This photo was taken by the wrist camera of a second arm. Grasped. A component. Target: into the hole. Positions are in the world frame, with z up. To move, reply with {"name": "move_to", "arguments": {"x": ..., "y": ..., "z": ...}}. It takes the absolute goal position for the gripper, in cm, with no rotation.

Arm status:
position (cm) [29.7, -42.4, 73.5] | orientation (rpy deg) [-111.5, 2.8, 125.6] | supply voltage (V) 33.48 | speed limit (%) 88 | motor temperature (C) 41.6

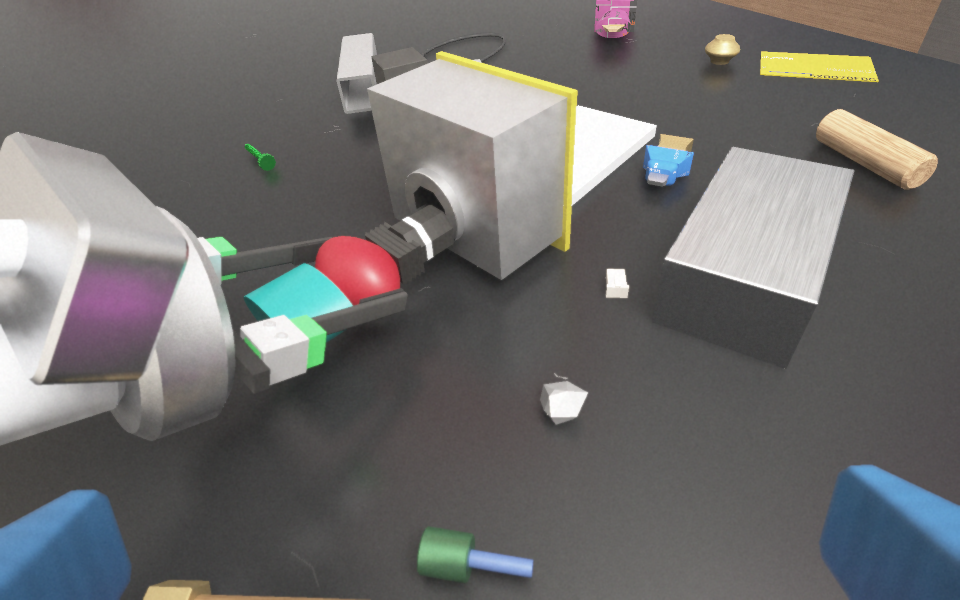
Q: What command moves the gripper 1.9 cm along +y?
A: {"name": "move_to", "arguments": {"x": 29.7, "y": -40.5, "z": 73.5}}
